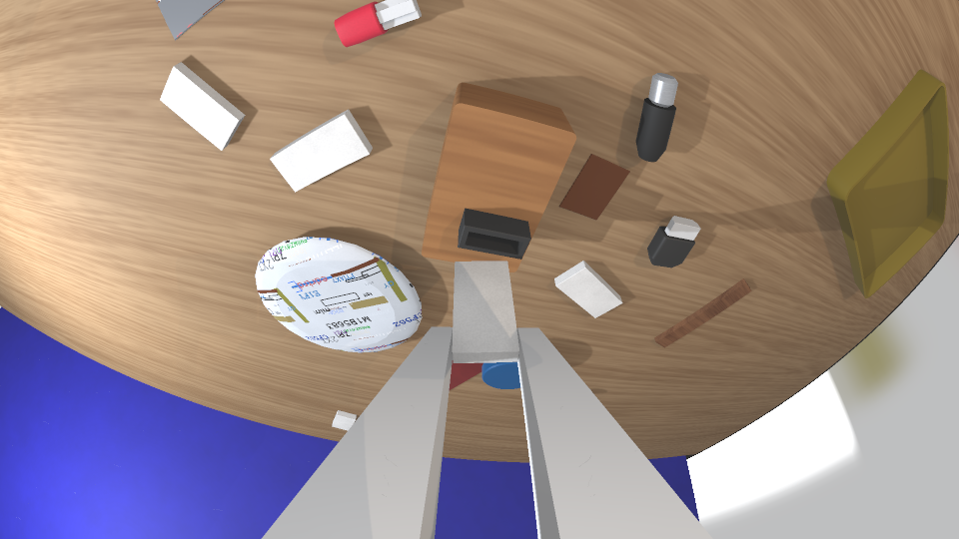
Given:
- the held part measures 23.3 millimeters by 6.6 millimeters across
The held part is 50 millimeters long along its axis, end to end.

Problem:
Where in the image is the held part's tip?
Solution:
[481, 266]
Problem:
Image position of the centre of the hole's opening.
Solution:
[494, 243]
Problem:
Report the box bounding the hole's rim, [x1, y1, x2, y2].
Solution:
[464, 231, 523, 255]
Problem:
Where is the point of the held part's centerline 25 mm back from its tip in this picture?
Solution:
[483, 306]
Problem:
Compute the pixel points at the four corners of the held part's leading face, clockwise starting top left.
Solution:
[454, 261], [507, 260], [506, 271], [455, 272]
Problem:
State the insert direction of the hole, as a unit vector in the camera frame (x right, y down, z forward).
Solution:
[-0.01, -0.71, 0.70]
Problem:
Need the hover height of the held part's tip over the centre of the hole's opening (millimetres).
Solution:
3
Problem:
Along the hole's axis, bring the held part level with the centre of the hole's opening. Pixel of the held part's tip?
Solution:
[481, 261]
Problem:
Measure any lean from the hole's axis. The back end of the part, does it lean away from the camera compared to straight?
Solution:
No
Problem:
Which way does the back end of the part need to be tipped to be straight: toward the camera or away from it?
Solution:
The back end needs to be tipped away from the camera.
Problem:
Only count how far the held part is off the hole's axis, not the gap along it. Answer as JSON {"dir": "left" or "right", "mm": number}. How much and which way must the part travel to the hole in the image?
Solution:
{"dir": "right", "mm": 6}
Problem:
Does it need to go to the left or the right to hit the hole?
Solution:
right
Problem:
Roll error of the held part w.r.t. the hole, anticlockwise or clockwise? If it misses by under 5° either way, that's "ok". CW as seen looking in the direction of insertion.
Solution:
Anticlockwise
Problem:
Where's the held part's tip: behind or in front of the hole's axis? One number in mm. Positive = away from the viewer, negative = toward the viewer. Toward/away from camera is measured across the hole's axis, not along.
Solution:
11
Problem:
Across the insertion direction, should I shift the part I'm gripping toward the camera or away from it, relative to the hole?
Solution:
I should shift it toward the camera.
